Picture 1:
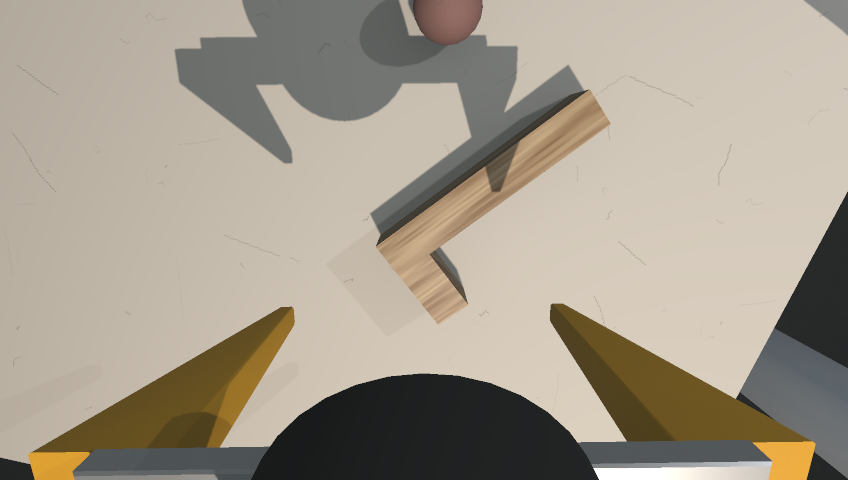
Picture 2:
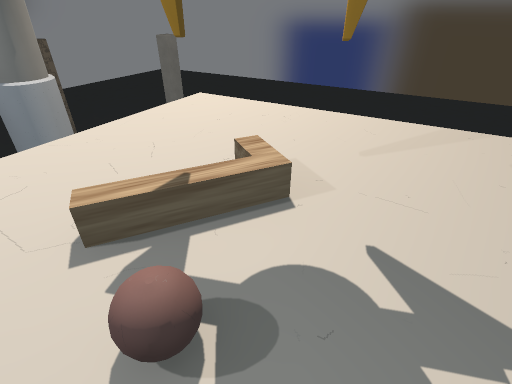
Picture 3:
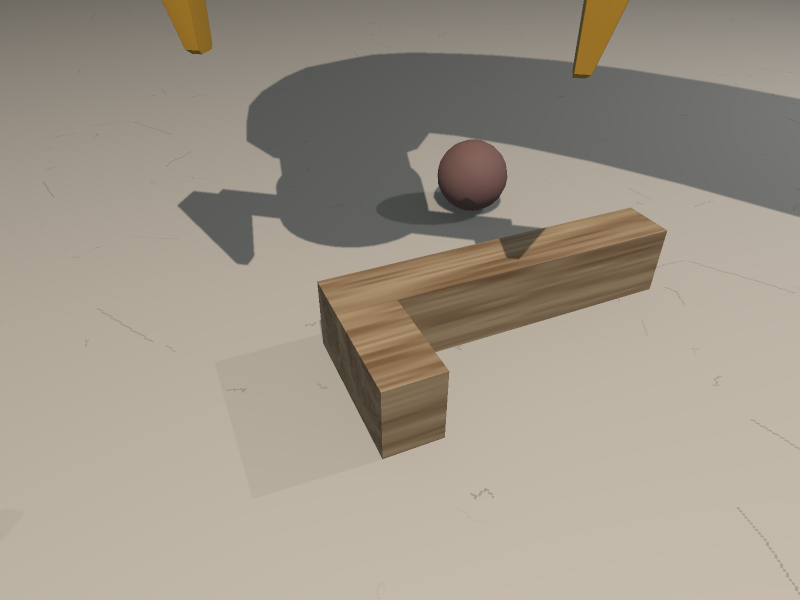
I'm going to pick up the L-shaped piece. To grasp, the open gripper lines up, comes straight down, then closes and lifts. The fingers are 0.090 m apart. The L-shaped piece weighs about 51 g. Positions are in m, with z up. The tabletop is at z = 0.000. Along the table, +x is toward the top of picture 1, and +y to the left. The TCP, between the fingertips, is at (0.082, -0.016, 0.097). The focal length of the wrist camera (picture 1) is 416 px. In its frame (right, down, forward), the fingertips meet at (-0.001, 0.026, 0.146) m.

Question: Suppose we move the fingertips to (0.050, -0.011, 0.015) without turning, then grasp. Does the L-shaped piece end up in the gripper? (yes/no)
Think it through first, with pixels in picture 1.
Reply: Open fingertips: (332, 306) and (492, 304)
Their height above the table: 0.015 m
Way in: clear.
The fingers overlap it by 0.011 m from their tips.
They meet a corner or a slope.
That's too steep for friction to hold.
Answer: no

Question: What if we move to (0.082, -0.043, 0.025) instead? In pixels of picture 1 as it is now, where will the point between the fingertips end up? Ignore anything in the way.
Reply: (473, 255)

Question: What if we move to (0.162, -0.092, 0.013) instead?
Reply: (571, 95)

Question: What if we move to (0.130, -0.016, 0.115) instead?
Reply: (422, 181)

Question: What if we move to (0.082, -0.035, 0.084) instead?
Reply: (471, 298)

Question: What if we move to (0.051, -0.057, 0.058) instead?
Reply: (510, 339)

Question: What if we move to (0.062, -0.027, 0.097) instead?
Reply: (453, 363)

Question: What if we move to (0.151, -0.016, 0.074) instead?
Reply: (421, 110)

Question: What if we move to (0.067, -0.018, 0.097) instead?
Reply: (426, 350)
